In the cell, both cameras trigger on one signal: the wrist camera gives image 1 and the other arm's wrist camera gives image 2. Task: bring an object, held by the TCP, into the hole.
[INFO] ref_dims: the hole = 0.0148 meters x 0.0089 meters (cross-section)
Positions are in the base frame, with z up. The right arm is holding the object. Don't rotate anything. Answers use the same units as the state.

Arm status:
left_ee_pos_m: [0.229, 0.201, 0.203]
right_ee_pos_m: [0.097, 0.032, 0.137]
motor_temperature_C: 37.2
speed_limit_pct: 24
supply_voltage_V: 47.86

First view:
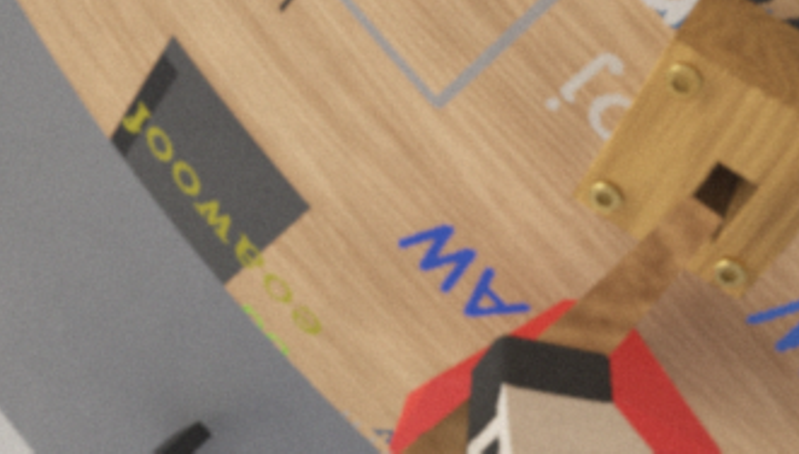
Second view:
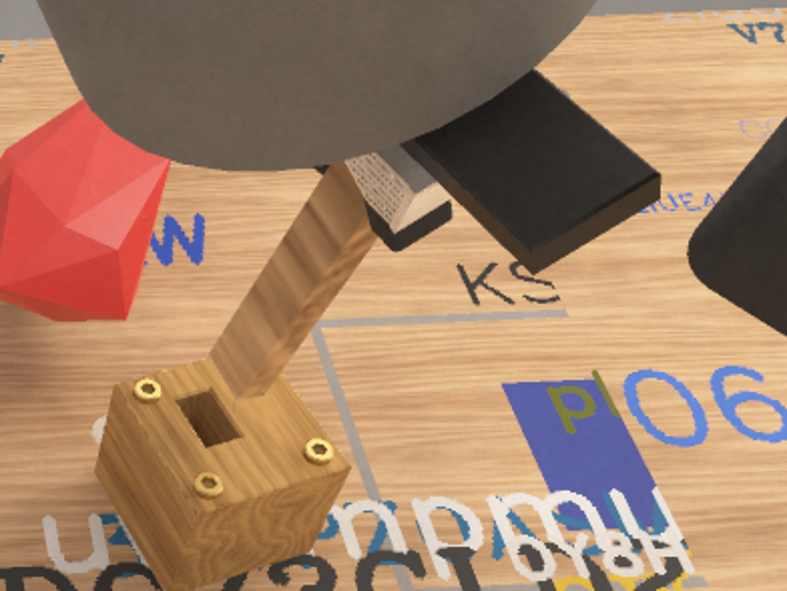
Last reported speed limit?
24%
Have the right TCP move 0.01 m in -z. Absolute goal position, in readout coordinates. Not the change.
[0.097, 0.032, 0.127]
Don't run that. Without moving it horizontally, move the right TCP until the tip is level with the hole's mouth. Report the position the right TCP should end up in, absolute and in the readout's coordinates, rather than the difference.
[0.097, 0.032, 0.123]
